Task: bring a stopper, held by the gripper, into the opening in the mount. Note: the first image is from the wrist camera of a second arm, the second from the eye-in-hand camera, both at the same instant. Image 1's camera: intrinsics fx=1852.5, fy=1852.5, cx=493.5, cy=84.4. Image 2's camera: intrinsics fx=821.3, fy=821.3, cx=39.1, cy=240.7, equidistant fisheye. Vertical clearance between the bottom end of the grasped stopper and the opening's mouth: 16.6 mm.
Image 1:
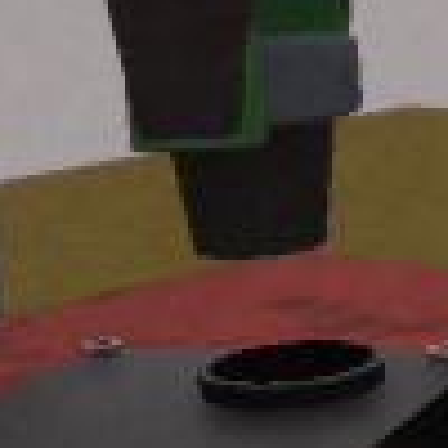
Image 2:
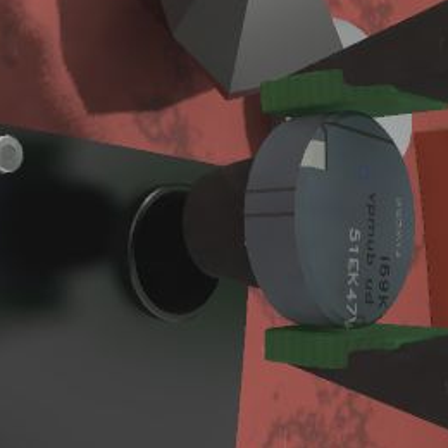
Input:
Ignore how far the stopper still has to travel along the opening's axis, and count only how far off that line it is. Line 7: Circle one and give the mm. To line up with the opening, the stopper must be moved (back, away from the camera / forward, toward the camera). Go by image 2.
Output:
Back, away from the camera, 5.8 mm
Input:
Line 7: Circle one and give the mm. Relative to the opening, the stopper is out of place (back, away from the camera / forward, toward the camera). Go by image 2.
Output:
Forward, toward the camera, 5.8 mm
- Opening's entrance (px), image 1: (291, 361)
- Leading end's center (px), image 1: (260, 246)
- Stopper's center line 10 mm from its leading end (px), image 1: (255, 182)
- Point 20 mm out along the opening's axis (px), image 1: (280, 231)
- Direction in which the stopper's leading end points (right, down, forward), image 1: [0.07, 0.99, 0.09]
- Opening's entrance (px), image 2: (181, 252)
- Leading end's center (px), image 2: (221, 223)
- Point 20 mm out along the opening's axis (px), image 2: (255, 254)
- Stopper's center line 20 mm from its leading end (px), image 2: (307, 220)
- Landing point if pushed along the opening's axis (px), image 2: (160, 224)
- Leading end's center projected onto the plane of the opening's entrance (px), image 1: (269, 352)
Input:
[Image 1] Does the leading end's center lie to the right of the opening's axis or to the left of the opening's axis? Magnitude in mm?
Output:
3.2 mm left
